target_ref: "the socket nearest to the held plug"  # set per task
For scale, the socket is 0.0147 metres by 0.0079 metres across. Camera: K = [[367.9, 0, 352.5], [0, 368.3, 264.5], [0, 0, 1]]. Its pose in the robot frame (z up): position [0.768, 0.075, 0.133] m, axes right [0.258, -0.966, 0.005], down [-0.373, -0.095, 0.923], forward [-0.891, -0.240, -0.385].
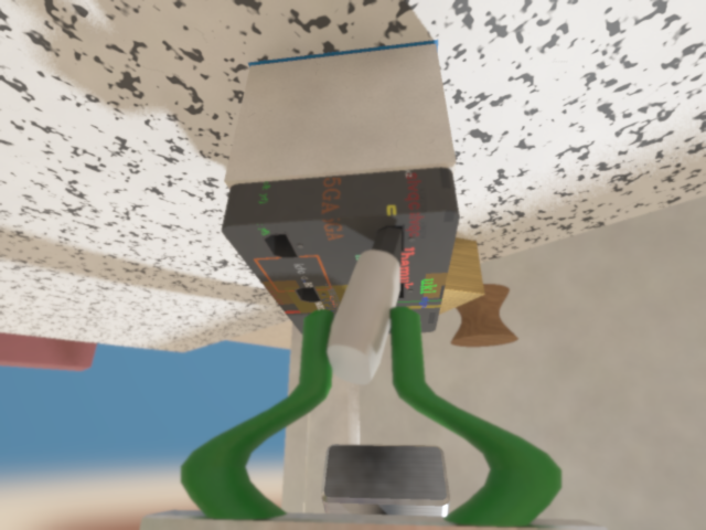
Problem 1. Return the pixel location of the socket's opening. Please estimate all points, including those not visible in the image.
(390, 240)
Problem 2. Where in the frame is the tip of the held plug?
(390, 244)
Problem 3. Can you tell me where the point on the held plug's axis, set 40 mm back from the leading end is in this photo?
(353, 355)
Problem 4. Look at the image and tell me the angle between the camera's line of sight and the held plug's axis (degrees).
44°
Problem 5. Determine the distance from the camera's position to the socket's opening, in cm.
11.8 cm
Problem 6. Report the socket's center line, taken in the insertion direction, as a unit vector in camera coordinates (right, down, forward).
[0.01, -0.88, 0.48]
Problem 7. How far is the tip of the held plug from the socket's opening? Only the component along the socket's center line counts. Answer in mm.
3.0 mm
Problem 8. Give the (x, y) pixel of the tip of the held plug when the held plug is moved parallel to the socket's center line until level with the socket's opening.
(389, 236)
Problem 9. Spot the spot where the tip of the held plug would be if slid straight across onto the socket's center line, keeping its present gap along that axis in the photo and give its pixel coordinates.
(390, 248)
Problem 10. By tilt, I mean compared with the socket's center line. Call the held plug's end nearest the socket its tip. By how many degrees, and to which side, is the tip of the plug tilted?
15° to the right
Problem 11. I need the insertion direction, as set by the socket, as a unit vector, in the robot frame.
[-0.10, -0.04, -0.99]
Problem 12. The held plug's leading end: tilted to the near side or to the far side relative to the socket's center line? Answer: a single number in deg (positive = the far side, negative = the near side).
16
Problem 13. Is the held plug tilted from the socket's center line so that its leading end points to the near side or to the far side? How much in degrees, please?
far side, 16°
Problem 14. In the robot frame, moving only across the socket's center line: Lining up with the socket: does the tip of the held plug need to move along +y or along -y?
-y
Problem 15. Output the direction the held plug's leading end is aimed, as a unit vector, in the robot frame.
[-0.24, -0.37, -0.90]
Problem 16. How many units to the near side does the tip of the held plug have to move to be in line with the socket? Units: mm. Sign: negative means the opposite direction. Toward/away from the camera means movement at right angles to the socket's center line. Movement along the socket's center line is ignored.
-2.2
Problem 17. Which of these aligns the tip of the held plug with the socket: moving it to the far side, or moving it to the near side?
far side
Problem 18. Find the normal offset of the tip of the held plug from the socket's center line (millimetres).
2.2 mm
